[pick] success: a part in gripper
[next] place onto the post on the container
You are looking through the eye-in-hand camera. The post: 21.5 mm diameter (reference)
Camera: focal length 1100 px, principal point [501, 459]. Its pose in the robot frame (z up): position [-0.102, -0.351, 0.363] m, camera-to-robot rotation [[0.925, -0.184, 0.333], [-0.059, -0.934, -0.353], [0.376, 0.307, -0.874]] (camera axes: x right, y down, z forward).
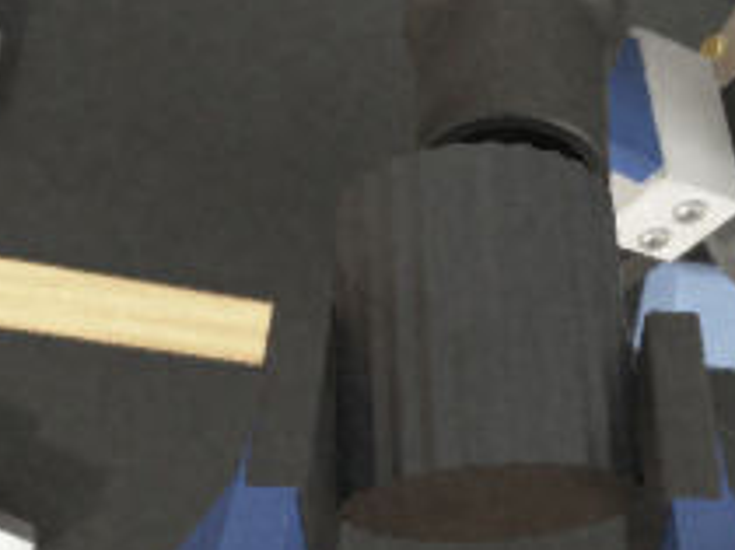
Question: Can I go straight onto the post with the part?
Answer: No. Tilt the part's tail end 5° to the left and 9° toward the viewer, pivoting on its leading end. Move the part 3.6 mm to the right and 3.3 mm away from the viewer. Then guide it straight on.
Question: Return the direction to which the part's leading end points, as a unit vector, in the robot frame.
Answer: [0.21, 0.79, -0.58]
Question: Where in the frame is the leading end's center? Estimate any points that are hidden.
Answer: [473, 222]
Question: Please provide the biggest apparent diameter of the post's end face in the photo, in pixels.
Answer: 193
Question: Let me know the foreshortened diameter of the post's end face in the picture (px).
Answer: 129
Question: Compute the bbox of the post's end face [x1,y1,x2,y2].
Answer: [413, 116, 606, 245]
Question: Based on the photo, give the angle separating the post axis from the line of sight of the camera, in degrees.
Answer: 50
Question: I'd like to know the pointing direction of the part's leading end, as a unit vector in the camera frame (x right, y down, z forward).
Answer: [-0.07, -0.95, 0.30]
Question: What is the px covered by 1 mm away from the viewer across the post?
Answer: 6.2
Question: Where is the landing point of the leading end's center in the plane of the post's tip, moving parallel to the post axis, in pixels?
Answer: [475, 163]
